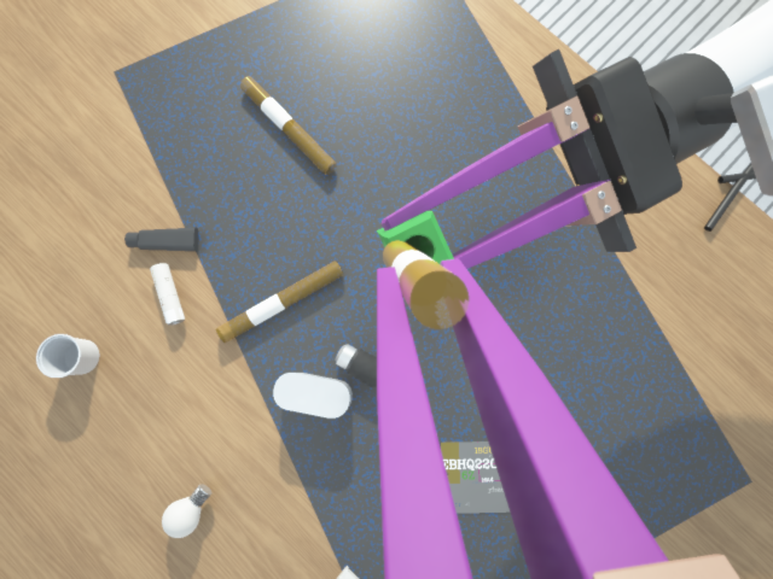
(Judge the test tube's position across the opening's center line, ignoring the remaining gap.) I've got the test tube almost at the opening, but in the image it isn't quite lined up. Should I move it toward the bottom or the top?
top
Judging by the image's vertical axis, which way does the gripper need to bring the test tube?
Up
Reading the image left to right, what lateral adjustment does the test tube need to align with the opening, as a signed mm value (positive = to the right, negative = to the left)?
+10.1 mm
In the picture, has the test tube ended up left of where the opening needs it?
Yes
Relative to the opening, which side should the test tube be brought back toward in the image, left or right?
Right
